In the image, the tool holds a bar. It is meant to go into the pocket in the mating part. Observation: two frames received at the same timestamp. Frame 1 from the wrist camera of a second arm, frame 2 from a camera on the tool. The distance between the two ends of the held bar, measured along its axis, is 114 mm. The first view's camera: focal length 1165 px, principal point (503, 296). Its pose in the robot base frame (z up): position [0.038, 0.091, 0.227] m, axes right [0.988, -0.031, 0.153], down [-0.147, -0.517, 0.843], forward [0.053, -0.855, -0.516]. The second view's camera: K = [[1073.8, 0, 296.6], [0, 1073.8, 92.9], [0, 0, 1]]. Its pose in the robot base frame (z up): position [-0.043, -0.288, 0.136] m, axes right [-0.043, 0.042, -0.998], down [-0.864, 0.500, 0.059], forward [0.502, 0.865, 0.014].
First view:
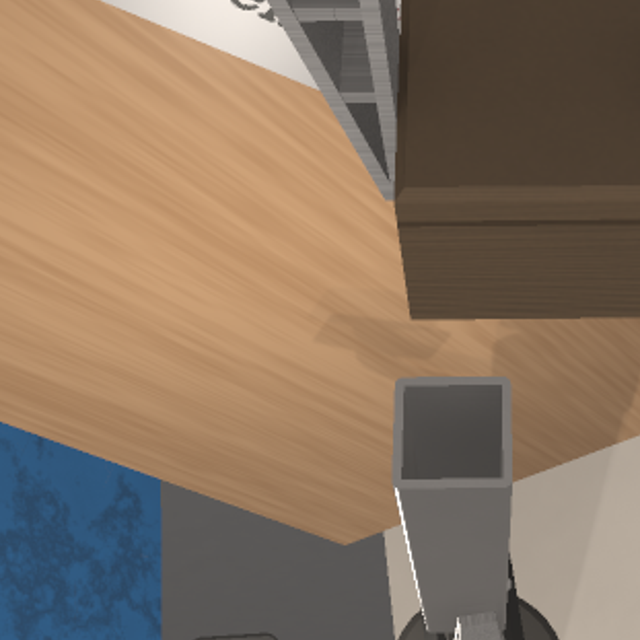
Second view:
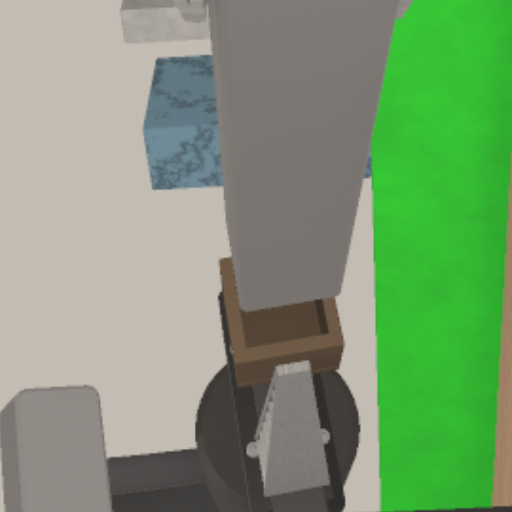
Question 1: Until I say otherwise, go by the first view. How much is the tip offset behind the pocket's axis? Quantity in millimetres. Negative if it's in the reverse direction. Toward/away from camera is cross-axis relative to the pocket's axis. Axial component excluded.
-2.2
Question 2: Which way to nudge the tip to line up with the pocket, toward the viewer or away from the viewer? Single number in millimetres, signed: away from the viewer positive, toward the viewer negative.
2.2
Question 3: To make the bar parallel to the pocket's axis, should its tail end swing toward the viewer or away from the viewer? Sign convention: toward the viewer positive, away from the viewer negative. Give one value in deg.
0
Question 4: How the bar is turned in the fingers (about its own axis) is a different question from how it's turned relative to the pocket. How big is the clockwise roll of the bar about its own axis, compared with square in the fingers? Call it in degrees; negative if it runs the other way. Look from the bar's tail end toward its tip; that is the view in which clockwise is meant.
-9
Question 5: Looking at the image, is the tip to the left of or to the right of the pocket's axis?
left
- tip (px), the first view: (452, 431)
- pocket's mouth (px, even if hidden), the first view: (528, 217)
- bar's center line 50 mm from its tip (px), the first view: (459, 518)
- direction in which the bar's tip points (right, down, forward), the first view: [0.01, -0.46, -0.89]
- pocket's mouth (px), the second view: (280, 300)
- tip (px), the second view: (282, 255)
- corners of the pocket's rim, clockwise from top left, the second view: (233, 268), (313, 254), (329, 333), (246, 348)
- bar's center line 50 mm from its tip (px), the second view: (287, 145)
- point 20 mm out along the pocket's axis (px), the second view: (281, 274)
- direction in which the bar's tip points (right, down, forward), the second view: [-0.03, 0.48, 0.88]
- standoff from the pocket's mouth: 64.8 mm
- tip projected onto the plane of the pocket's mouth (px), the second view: (279, 345)
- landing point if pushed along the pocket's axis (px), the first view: (435, 234)
